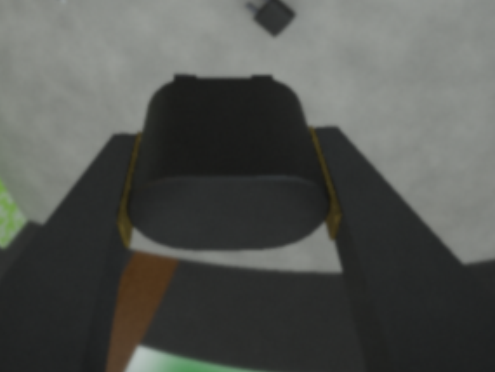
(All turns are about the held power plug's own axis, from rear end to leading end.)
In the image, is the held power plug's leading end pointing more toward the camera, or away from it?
Away
